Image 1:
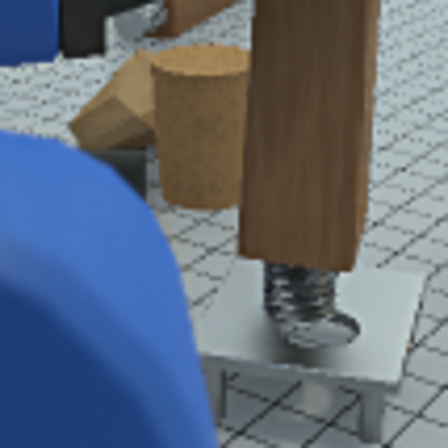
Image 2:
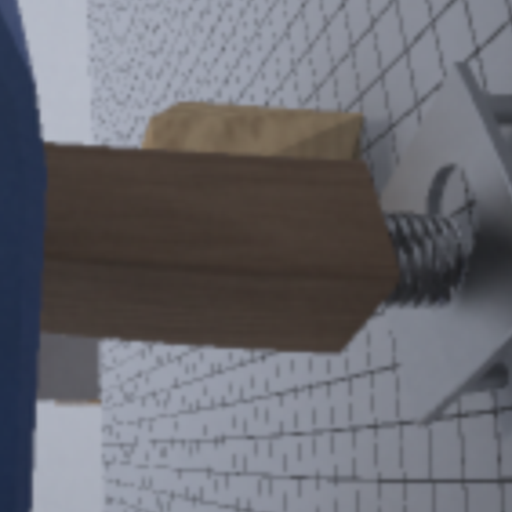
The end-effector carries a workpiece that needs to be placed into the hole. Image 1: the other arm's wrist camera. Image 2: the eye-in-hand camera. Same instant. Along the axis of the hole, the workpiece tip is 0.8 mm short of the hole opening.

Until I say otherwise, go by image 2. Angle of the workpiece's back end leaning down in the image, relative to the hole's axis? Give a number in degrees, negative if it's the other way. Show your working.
Tip at x=442, y=262
50 mm back along its center line: x=150, y=247
If it were straight, that would be at x=146, y=275
The difference has a component of 28.2 px up in the image
At about 6.78 px/mm, that's 28.2 / 6.78 = 4.2 mm
Its back end leans asin(4.2 / 50) = 5° that way, so its tip points down in the image
Answer: -5

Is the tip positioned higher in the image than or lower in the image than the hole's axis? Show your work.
Tip at x=442, y=262, hole at x=450, y=215
Gap along the axis ≈ 0.8 mm
Pushed straight in, it lands at x=447, y=261
Its miss has a component of 46.0 px down in the image
Scale that way ≈ 6.1 px/mm
Offset = 46.0 / 6.1 = 7.5 mm
Answer: Lower

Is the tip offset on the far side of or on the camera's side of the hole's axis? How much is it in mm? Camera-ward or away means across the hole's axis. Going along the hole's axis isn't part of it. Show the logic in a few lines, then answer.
Image 2: tip at x=442, y=262, hole at x=450, y=215
Image 1: tip at x=298, y=308, hole at x=319, y=327
Let g be the gap along the axis, d the offset away from image 2's camera, and s the offset downward in image 2
s ≈ 7.5 mm
In image 2 it looks 1.4 mm out along the axis: 0.85 g + 0.52 d - 0.02 s = 1.4
In image 1 it looks -4.5 mm across the axis (right is positive): 0.68 d - 0.74 s = -4.5
Solving: g = 0.9 mm, d = 1.5 mm
Answer: 1.5 mm to the far side

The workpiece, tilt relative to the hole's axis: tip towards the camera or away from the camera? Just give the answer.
Away
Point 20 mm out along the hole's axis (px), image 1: x=323, y=238
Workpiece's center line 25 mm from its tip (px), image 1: x=305, y=202
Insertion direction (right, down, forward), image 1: [-0.01, 0.80, 0.59]
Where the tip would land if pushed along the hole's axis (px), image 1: x=298, y=311

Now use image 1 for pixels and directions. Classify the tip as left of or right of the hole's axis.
Left

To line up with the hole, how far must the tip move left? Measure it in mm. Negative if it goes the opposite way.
-4.4
